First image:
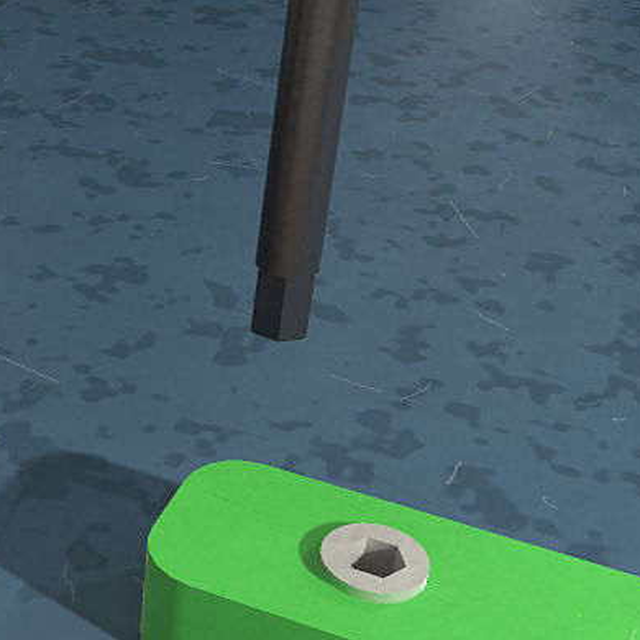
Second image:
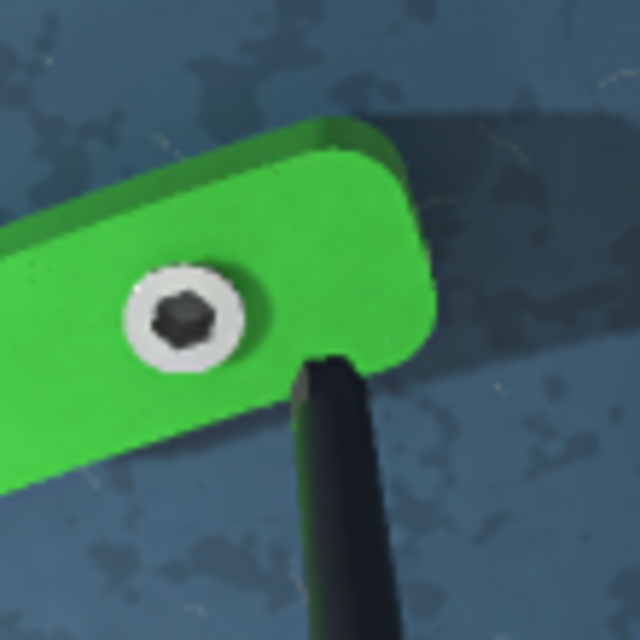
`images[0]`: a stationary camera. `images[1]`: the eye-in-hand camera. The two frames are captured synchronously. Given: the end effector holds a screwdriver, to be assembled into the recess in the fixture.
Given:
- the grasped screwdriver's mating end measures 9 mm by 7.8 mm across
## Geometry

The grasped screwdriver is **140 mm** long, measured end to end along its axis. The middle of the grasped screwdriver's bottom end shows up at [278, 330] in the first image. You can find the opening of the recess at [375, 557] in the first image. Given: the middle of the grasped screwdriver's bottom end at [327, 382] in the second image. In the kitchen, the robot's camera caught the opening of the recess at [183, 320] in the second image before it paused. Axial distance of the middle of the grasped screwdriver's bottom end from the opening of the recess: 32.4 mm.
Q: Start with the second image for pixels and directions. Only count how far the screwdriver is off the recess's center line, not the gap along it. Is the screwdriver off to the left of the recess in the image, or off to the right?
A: It's off to the right.
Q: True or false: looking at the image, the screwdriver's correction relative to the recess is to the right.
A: False
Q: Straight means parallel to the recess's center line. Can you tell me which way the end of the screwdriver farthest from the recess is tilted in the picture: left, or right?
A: Right
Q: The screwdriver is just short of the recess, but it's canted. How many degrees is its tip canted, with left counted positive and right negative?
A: +4.1°
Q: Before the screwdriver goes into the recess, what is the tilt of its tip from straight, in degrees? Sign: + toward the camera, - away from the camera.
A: +5.2°
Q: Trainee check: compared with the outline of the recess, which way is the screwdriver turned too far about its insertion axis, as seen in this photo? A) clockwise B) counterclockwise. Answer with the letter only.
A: A
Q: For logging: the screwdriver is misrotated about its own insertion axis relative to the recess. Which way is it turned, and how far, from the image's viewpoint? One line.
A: clockwise 13.5 degrees
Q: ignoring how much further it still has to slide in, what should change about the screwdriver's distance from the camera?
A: make it farther
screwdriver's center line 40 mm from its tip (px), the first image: [316, 51]
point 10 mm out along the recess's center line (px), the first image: [385, 504]
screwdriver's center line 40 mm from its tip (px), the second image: [350, 577]
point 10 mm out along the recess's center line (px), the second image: [177, 347]
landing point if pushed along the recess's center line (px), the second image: [329, 289]
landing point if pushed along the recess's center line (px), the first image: [254, 510]
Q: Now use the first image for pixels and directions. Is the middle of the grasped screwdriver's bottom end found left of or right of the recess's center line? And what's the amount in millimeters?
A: left, 18.9 mm
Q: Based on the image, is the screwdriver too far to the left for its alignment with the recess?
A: Yes
